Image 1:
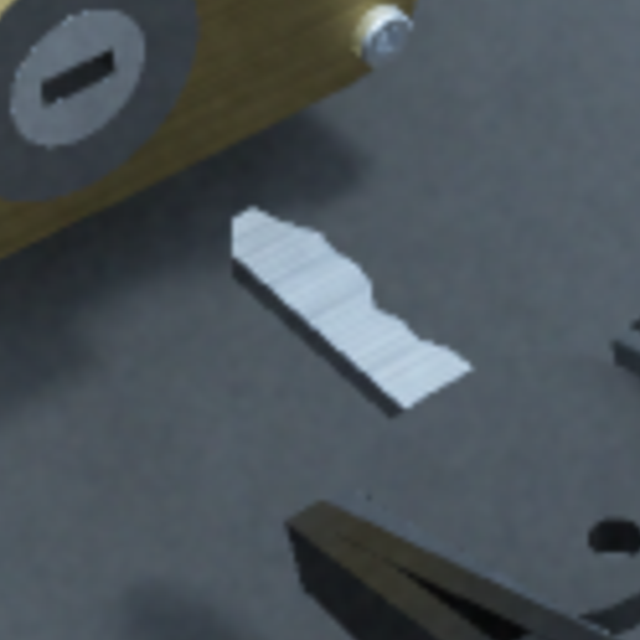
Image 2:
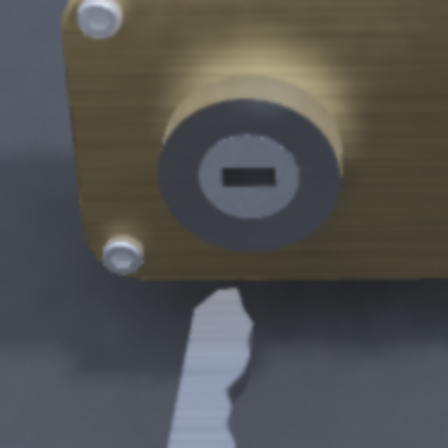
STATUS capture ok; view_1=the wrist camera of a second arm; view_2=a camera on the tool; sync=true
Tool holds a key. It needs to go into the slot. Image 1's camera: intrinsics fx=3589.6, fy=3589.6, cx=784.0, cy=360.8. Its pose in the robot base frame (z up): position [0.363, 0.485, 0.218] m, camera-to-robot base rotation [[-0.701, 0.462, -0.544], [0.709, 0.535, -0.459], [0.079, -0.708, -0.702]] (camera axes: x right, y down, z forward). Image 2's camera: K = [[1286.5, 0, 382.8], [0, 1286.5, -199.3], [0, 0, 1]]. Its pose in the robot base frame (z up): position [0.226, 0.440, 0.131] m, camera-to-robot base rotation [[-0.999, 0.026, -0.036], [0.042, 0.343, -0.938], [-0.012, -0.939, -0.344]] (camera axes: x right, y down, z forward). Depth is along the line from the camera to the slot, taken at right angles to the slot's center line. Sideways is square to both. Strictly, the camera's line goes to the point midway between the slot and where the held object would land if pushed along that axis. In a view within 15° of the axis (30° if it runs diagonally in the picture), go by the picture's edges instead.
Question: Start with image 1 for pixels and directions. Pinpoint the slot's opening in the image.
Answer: [78, 77]
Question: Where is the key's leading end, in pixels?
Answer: [243, 225]
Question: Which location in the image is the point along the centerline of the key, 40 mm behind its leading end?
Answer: [586, 530]
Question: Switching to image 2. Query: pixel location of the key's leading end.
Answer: [229, 298]
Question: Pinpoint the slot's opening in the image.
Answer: [248, 177]
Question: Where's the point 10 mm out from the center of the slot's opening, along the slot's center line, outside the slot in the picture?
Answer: [240, 229]
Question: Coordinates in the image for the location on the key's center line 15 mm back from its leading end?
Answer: [211, 405]
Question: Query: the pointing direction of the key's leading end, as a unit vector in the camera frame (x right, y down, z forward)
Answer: [0.00, -0.34, 0.94]
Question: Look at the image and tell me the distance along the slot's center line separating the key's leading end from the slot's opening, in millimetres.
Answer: 21.5 mm
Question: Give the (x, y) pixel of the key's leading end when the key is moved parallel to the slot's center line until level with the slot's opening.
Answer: [249, 177]
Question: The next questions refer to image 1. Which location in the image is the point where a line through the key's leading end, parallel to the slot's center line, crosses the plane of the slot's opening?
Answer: [78, 78]
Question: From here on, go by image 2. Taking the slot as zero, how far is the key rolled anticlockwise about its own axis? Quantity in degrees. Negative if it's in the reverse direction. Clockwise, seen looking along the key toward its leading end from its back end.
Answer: 0
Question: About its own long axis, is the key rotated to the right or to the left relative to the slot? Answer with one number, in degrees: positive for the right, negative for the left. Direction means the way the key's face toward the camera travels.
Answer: 0
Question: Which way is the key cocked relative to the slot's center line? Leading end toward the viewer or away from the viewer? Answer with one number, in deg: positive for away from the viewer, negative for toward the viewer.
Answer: 0
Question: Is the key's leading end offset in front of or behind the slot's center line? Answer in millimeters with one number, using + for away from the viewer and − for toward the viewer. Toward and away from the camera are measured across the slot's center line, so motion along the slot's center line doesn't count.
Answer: 0.1
